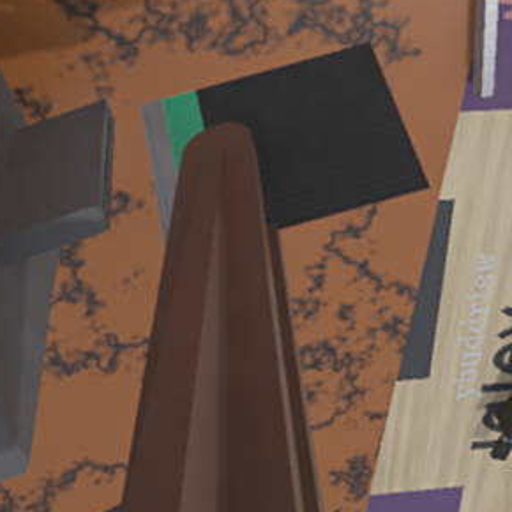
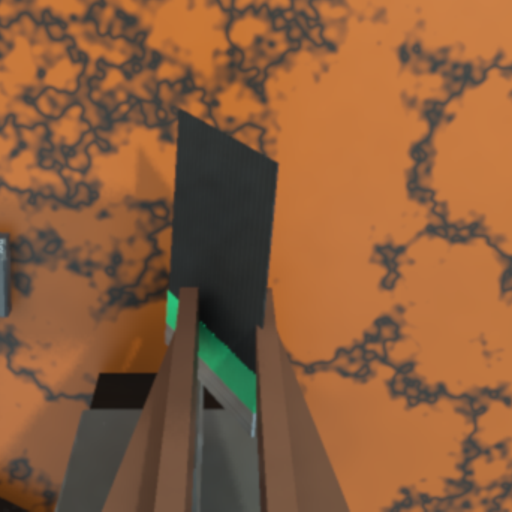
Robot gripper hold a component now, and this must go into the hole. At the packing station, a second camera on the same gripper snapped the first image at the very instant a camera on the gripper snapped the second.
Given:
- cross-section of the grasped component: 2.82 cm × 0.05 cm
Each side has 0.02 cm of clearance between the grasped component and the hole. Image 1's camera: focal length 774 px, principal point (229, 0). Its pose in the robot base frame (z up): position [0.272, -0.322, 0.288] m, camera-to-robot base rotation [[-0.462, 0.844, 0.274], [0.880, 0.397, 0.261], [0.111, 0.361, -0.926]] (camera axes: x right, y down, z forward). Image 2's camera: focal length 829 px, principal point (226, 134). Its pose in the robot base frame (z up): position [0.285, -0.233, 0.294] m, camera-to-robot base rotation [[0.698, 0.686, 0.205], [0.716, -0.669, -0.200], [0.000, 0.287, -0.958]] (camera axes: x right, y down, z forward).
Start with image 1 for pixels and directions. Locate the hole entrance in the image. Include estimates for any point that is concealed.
(107, 156)
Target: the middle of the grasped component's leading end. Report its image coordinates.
(152, 178)
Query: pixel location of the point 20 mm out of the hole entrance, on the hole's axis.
(219, 118)
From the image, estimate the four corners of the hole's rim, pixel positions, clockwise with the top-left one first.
(109, 113), (111, 117), (105, 210), (103, 205)
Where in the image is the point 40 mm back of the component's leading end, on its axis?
(387, 113)
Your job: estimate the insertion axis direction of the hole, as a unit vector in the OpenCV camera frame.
[-0.94, 0.33, 0.01]
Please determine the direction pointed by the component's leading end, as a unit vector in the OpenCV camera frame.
[-0.96, 0.27, -0.01]
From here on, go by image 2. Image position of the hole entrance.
(184, 403)
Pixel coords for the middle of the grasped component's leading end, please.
(205, 385)
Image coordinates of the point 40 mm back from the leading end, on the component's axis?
(223, 145)
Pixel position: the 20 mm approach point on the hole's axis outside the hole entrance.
(182, 294)
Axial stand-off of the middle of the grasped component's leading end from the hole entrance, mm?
6.6 mm
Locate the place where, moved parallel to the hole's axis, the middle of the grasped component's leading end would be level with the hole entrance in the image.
(206, 421)
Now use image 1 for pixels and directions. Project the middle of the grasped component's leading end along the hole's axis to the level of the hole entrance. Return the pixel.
(114, 191)
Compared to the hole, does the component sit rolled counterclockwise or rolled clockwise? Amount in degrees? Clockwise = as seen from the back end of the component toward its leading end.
counterclockwise, 30 deg
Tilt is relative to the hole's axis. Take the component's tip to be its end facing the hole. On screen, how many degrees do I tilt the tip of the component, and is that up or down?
3°, down
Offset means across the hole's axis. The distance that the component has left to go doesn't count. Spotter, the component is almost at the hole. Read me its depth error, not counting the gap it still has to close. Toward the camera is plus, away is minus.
+2.3 mm
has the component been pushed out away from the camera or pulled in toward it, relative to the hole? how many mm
pulled in toward the camera, 2.3 mm
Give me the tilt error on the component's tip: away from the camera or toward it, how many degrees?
Toward the camera, 2°
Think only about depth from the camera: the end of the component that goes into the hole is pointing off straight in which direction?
Toward the camera
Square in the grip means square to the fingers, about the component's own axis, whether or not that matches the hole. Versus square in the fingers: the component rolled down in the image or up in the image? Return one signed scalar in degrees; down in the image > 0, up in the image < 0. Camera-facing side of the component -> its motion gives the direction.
30
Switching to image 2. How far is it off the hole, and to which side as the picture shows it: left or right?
3.5 mm to the right
